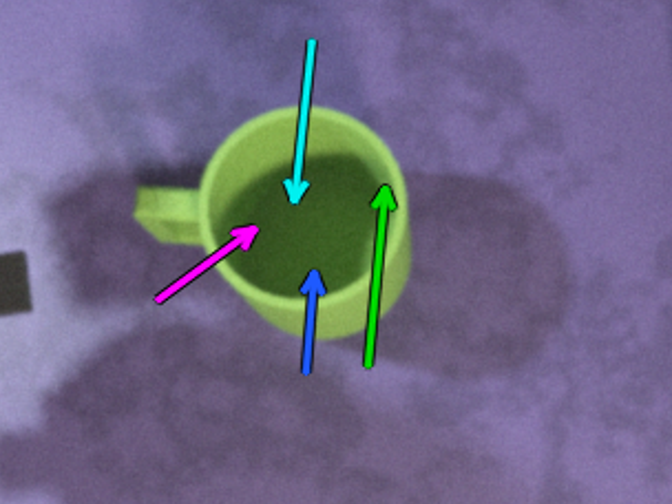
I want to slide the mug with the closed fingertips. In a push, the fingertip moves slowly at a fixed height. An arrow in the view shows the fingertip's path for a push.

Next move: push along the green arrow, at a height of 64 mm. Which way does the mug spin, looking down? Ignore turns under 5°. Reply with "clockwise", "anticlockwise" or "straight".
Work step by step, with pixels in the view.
The push goes from (368, 365) to (385, 188).
In the view, it goes mostly up.
The center of mass is at (300, 232). Projected to the push's height, it's at (291, 215).
The push's line passes right of the center of mass.
Pushing up, right of the center of mass, turns it counterclockwise.
Answer: anticlockwise
